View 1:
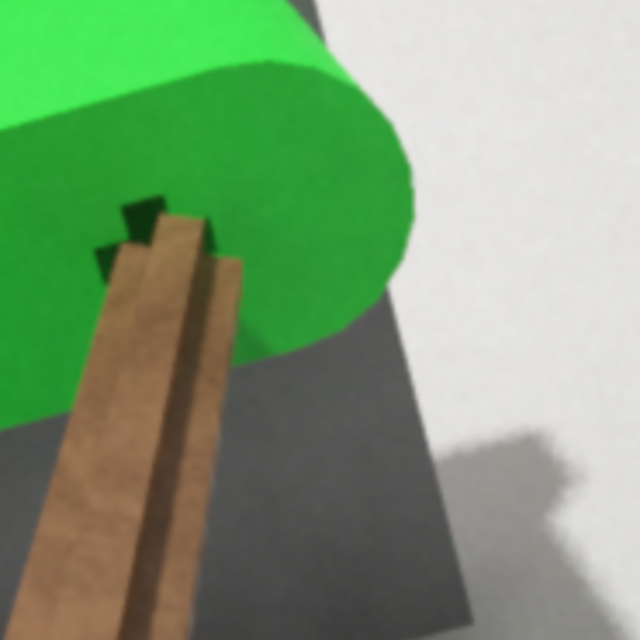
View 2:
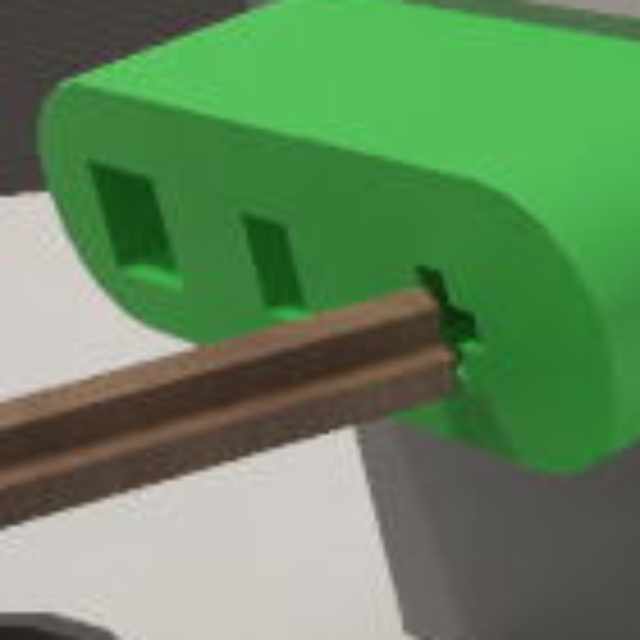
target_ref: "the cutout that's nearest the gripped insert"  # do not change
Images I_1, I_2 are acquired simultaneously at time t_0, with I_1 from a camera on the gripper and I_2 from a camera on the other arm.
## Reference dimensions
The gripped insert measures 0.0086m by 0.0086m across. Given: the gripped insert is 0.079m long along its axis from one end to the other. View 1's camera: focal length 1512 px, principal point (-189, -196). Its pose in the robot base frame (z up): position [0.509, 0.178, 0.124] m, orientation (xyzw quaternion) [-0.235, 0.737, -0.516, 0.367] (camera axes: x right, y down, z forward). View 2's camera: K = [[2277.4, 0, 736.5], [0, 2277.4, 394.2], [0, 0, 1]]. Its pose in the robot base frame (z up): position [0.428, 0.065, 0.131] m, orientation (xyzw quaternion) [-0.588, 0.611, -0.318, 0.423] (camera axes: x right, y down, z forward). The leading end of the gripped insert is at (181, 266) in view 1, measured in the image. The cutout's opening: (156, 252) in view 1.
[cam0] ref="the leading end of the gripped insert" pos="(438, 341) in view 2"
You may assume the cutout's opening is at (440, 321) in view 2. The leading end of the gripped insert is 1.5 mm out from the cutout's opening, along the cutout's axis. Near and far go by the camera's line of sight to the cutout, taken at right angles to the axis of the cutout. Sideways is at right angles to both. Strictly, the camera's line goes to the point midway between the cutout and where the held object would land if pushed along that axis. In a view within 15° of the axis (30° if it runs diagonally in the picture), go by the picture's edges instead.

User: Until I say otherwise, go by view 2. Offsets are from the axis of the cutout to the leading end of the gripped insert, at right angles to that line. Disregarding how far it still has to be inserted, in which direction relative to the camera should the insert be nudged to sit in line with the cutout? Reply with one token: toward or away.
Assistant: away
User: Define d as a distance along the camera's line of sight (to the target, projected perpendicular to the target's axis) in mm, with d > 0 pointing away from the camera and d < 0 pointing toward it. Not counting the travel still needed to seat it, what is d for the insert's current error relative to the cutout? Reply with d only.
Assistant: -0.9
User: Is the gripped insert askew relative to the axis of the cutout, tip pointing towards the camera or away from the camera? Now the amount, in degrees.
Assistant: Towards, 16.2 degrees
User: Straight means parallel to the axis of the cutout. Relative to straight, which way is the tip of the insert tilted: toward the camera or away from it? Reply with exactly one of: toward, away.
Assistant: toward
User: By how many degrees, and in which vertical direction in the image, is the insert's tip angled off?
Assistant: 10.9° down
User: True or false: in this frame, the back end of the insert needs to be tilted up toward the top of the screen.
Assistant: False
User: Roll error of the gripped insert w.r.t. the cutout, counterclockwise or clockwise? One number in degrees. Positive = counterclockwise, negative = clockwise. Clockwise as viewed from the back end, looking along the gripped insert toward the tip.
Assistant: -15.1
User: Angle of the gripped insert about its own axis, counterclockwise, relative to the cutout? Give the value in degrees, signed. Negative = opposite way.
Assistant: -15.1
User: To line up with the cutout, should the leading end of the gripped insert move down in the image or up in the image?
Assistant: Up
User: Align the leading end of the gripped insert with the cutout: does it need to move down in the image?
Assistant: No
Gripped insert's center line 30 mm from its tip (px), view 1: (118, 555)
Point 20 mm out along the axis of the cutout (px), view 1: (226, 416)
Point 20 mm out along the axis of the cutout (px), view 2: (221, 432)
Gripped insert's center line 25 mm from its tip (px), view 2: (107, 435)
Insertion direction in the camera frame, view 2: [0.69, -0.41, 0.60]
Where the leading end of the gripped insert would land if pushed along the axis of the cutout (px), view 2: (453, 333)
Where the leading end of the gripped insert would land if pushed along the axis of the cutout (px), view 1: (177, 256)
